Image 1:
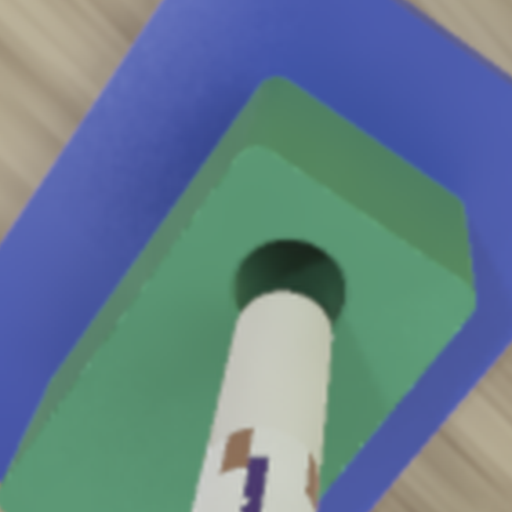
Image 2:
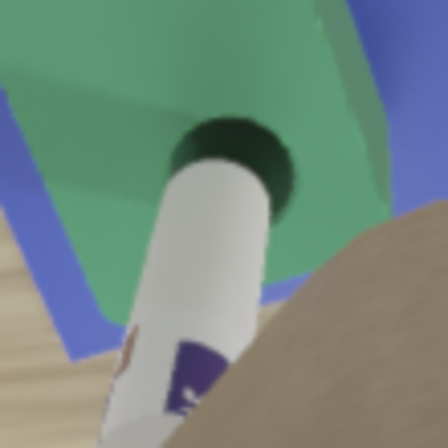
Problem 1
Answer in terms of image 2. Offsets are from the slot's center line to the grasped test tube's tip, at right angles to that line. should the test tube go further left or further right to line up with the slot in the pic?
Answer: further right
